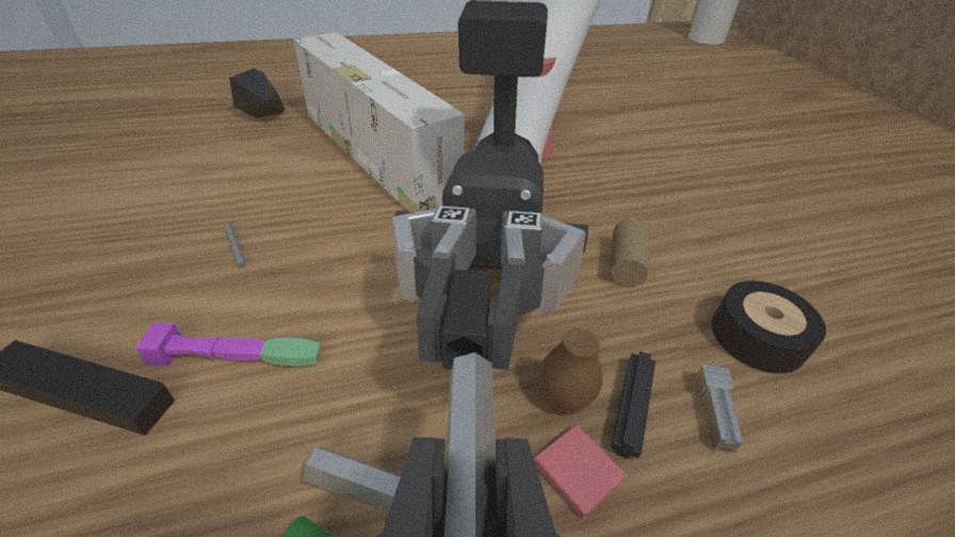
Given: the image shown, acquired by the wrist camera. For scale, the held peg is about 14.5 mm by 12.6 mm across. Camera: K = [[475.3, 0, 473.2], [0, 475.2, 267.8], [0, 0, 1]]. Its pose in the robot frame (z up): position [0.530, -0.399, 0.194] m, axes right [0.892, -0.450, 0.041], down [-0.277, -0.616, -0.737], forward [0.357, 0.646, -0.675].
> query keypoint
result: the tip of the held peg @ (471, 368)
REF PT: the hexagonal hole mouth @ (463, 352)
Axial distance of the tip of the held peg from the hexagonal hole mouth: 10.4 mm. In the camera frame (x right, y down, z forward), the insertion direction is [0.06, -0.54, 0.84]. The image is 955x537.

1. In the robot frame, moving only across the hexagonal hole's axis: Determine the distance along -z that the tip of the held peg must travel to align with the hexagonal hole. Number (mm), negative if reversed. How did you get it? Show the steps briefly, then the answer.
Move right ≈ -3.1 mm, along [0.85, -0.52, -0.03]
Move farther from the camera ≈ 2.9 mm, along [-0.12, -0.13, -0.98]
z: -3.1 × -0.03 + 2.9 × -0.98 = -2.7 mm
Final answer: 2.7
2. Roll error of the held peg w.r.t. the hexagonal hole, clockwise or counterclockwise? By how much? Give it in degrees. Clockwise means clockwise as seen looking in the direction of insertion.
Clockwise, 10°
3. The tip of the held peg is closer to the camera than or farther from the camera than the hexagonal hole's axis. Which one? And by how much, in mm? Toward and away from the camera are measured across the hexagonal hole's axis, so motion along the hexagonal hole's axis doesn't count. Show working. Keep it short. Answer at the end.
Tip at (471, 368), hexagonal hole at (463, 352)
Gap along the axis ≈ 10.4 mm
Pushed straight in, it lands at (473, 347)
Its miss has a component of 6.2 px closer to the camera
Scale that way ≈ 2.13 px/mm
Offset = 6.2 / 2.13 = 2.9 mm
Final answer: Closer, 2.9 mm
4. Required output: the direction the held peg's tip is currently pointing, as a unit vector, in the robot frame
[0.45, 0.87, -0.17]
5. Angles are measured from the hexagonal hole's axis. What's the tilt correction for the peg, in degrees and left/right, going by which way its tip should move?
3° right
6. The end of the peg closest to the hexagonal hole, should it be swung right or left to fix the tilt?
It should be swung right.
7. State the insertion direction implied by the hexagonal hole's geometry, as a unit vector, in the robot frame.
[0.51, 0.85, -0.17]
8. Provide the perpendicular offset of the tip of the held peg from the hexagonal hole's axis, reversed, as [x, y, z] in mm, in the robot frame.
[-3.0, 1.2, -2.8]
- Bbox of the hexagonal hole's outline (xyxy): [445, 337, 482, 367]
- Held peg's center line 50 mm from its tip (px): (469, 516)
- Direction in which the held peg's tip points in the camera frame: [0.00, -0.54, 0.84]
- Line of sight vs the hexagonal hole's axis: 43°
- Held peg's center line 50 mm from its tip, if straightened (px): (457, 515)
